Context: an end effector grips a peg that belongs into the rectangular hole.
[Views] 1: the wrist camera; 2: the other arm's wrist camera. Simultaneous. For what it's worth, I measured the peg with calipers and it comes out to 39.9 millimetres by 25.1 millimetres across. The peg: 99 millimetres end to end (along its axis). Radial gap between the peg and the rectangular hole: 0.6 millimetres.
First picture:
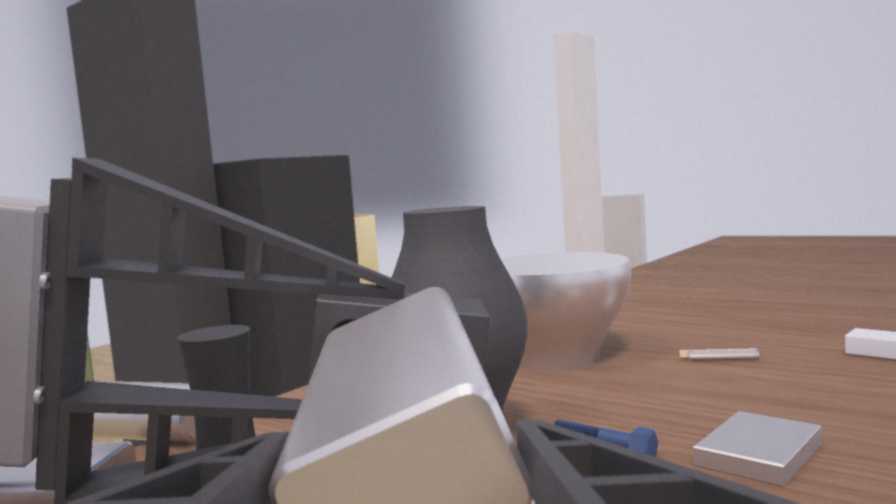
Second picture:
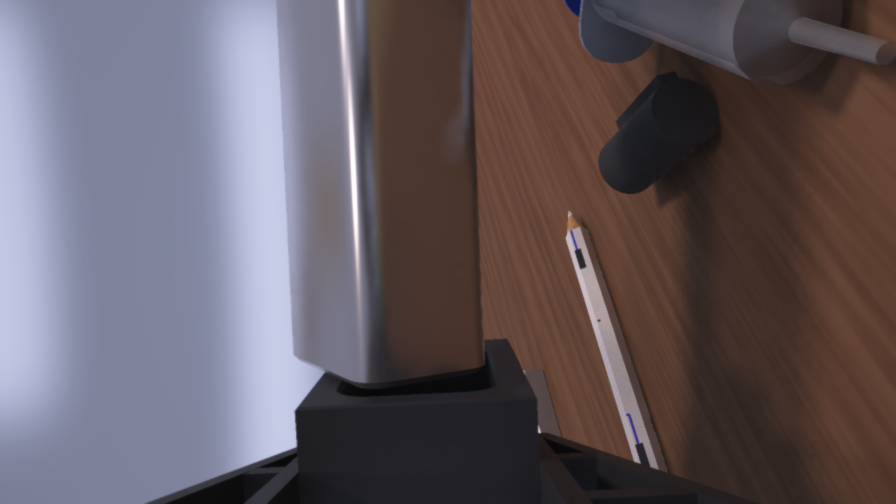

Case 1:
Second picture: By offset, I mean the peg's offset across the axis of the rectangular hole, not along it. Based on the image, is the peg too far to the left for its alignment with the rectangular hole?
Yes

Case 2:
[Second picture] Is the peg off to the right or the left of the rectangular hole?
It's off to the left.
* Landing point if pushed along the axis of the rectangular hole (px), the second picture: (383,368)
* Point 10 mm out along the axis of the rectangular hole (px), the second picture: (419,314)
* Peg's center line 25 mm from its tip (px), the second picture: (377,233)

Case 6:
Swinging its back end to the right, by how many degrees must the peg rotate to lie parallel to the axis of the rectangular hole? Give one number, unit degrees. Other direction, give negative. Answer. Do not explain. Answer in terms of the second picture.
-1

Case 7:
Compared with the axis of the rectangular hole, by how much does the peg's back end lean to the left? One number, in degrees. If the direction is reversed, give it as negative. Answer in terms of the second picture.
-1

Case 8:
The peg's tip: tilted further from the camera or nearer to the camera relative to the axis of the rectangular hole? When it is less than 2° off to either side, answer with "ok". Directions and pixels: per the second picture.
ok
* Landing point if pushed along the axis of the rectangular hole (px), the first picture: (398,344)
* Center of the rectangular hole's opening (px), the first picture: (397,368)

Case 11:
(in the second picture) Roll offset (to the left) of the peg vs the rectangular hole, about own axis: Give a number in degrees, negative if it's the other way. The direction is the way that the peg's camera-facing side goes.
-30

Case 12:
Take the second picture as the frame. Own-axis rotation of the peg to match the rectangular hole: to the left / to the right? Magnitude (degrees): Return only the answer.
30° left
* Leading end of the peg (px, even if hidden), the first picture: (398,345)
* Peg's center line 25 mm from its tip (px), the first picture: (399,368)

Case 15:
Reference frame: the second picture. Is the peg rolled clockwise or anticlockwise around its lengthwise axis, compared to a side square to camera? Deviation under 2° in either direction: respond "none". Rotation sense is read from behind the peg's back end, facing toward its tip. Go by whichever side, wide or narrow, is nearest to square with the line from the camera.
Anticlockwise

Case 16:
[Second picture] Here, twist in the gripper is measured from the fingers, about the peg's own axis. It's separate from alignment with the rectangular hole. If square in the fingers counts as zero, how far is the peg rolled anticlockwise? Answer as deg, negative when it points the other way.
22
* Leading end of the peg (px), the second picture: (383,364)
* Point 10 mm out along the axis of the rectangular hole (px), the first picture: (397,377)
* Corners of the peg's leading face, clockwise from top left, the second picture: (294,358), (394,345), (486,371), (367,390)
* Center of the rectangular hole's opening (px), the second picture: (421,366)

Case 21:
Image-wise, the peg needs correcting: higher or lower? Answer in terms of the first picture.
Lower

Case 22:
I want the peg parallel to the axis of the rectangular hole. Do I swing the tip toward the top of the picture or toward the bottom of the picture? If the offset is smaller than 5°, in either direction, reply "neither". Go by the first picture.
neither

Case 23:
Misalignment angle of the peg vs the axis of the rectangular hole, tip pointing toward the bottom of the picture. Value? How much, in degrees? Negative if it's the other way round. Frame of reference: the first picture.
-1
